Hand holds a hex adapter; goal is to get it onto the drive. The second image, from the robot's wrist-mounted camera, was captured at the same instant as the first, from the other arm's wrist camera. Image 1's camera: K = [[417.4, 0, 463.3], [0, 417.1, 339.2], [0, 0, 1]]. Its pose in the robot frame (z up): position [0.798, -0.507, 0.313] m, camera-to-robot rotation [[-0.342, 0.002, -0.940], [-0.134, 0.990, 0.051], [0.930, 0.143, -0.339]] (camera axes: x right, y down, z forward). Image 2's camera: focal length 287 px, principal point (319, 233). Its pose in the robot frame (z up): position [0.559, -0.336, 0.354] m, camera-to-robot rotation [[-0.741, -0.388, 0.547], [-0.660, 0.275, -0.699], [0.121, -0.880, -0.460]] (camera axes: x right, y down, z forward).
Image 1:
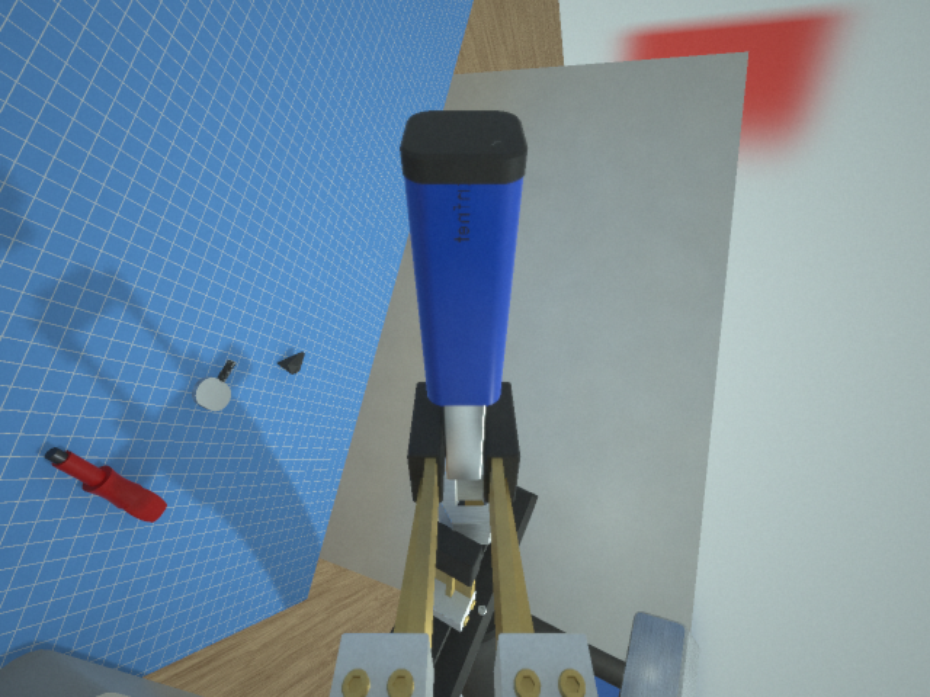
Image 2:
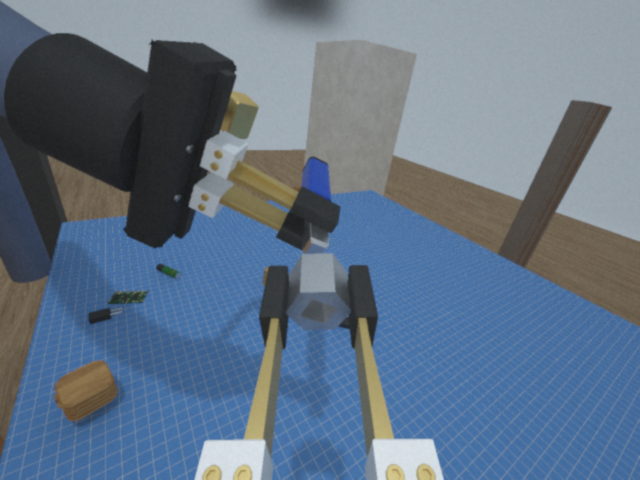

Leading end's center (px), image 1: (470, 490)
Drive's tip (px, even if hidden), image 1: (463, 465)
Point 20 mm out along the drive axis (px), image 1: (463, 488)
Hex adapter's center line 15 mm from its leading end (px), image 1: (470, 504)
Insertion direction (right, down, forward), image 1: [0.00, -0.69, -0.72]
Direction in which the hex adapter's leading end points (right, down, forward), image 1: [0.00, -0.69, -0.72]
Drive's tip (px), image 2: (315, 250)
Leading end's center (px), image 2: (318, 272)
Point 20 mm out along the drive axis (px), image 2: (315, 274)
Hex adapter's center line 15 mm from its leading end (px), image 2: (318, 293)
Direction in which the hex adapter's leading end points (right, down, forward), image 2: [-0.01, -0.59, 0.81]
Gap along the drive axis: 21.3 mm
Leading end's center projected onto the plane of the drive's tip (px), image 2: (317, 247)
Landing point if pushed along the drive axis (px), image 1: (471, 465)
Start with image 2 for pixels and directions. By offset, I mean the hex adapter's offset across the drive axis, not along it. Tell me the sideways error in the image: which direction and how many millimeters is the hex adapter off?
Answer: Right, 1.3 mm
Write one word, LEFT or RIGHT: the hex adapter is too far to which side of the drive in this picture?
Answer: RIGHT
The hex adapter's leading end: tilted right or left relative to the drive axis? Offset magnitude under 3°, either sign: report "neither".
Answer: neither
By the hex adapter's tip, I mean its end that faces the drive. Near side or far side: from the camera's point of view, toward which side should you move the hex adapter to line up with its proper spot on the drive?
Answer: Far side
